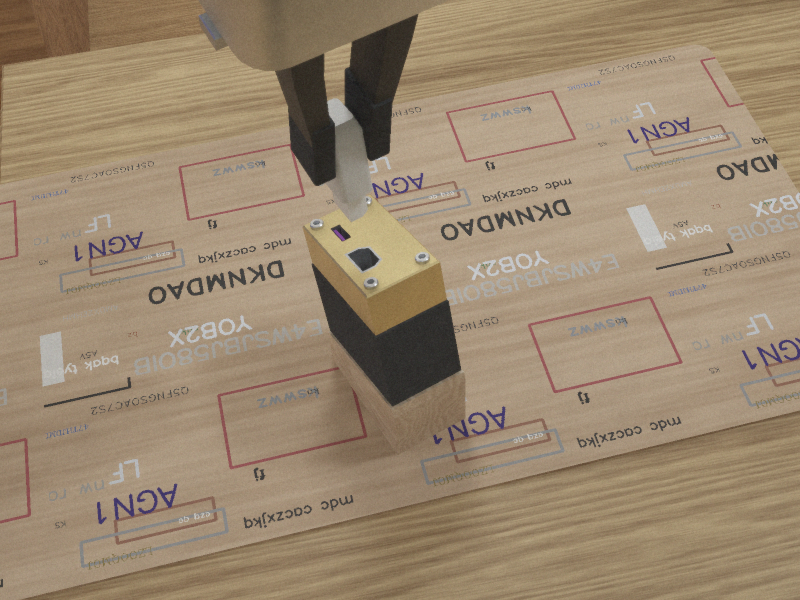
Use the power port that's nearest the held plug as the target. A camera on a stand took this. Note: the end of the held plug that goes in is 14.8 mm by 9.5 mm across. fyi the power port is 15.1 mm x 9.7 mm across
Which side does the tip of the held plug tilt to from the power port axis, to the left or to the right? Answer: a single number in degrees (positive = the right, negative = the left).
-1.6

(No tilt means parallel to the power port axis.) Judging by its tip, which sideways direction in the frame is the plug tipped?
Left

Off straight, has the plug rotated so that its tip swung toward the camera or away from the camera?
Away from the camera

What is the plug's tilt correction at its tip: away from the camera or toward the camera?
The tip needs 8.7° toward the camera.

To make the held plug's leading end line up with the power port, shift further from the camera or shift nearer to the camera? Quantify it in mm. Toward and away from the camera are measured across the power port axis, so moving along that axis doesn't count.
0 mm

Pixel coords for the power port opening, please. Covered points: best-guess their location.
[364, 258]

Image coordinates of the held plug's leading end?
[352, 207]

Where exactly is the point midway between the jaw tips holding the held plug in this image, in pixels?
[340, 150]

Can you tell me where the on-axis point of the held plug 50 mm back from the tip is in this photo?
[334, 118]

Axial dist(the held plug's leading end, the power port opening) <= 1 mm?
no

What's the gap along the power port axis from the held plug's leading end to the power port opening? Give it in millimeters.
28 mm

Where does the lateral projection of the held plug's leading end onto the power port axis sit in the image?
[352, 207]

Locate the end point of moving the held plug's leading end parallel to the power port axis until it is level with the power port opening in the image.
[364, 258]

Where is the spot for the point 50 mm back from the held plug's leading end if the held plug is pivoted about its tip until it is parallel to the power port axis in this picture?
[328, 108]
